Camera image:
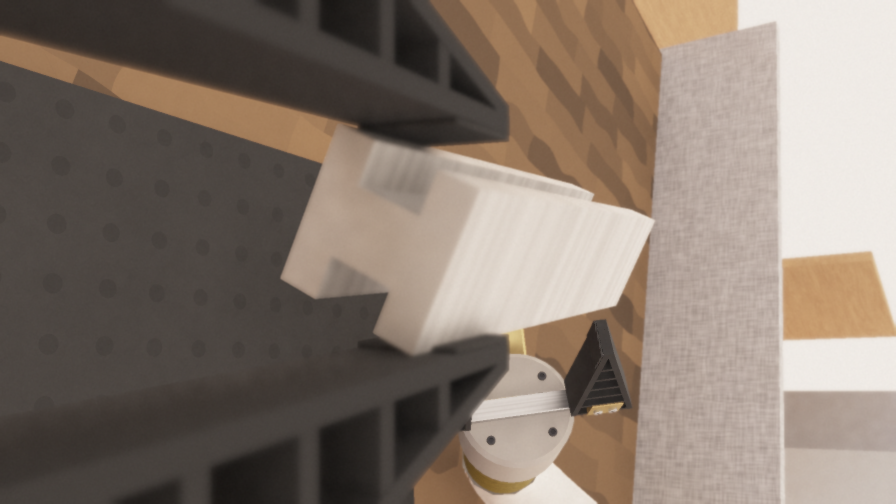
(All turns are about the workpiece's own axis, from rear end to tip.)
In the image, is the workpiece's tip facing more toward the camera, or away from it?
Away
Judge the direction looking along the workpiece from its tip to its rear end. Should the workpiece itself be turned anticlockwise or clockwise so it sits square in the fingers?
Clockwise
